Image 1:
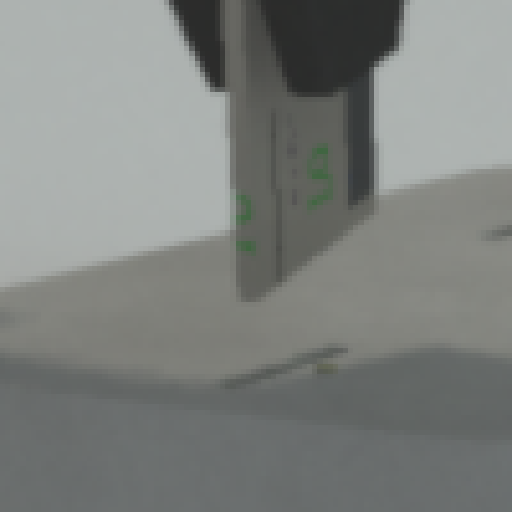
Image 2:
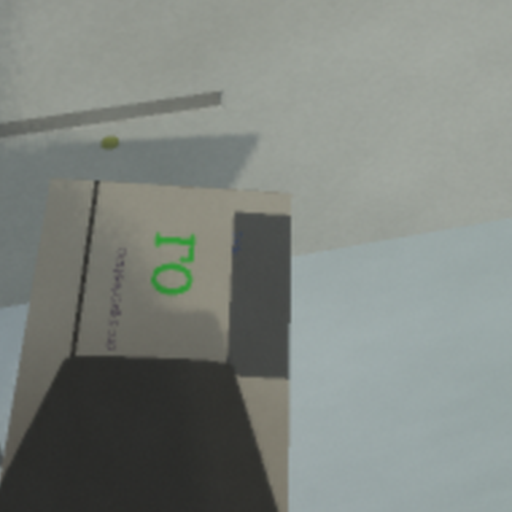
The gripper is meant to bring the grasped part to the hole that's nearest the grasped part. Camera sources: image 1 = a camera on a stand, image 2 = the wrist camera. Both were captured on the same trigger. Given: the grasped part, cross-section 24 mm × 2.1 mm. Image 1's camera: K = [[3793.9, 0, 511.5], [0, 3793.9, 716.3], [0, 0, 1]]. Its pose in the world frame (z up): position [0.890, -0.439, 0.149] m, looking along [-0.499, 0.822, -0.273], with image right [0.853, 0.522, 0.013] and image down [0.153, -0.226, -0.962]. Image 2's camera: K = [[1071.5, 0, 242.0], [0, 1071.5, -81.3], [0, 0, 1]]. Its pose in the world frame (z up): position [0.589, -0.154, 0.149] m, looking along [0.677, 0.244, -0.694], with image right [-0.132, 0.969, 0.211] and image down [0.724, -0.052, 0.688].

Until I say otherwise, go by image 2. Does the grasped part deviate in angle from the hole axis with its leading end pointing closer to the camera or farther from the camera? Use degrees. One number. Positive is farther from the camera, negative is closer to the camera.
-4.6
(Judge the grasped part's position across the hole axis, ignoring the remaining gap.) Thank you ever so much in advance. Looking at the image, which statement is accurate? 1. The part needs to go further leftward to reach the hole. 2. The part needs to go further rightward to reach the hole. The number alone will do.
1
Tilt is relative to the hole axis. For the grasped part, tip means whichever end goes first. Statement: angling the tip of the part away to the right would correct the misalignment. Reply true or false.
false
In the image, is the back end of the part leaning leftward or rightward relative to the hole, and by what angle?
Leftward, 14.6°
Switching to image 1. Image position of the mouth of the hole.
x=285, y=365
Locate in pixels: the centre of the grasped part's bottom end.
x=309, y=255
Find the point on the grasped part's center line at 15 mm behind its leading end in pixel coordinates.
x=303, y=110
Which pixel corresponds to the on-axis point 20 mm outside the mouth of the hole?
x=284, y=158
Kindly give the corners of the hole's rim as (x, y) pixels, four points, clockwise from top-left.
x=207, y=384, x=335, y=344, x=359, y=347, x=232, y=387
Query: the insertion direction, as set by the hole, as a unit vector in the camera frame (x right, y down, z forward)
[-0.01, 0.96, 0.27]
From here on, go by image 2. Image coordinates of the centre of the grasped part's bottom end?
x=171, y=189
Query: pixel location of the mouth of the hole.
x=108, y=117
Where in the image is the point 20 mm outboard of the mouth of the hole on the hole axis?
x=134, y=292
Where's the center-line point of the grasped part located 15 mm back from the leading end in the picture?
x=157, y=341
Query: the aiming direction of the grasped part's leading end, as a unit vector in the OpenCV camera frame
[0.04, -0.76, 0.65]
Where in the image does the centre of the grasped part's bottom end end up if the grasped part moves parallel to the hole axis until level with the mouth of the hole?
x=156, y=108
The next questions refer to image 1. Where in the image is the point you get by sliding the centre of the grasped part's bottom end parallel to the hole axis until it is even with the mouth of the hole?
x=309, y=356
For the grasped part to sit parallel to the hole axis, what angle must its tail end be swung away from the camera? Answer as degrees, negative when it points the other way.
15.1
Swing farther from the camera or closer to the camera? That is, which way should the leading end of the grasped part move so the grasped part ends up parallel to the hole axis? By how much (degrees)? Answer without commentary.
Closer, 15.1°
